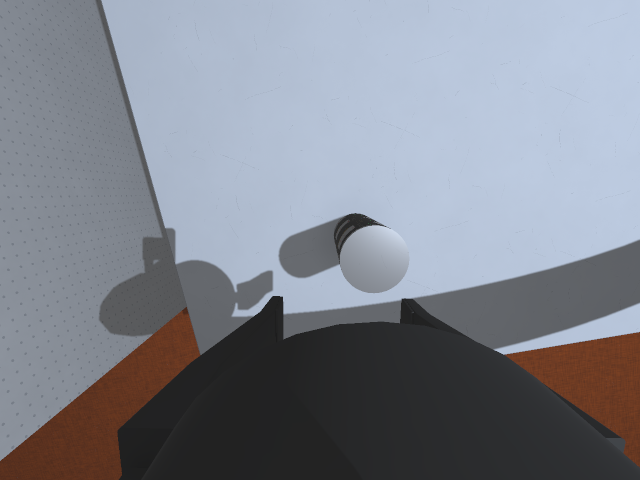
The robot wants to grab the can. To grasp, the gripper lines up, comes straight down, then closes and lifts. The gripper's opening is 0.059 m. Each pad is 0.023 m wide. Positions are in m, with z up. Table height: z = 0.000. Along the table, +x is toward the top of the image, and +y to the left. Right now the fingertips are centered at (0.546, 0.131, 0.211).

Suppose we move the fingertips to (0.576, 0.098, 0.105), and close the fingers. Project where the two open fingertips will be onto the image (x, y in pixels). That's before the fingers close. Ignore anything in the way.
(338, 231) and (407, 232)

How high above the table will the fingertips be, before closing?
0.105 m

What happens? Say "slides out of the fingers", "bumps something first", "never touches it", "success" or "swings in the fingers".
success

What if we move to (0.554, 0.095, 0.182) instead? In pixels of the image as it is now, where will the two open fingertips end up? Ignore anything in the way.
(350, 285) and (448, 287)

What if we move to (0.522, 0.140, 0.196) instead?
(271, 346) and (374, 348)

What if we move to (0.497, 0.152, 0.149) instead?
(267, 344) and (346, 346)

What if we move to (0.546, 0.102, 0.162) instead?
(336, 287) and (423, 288)
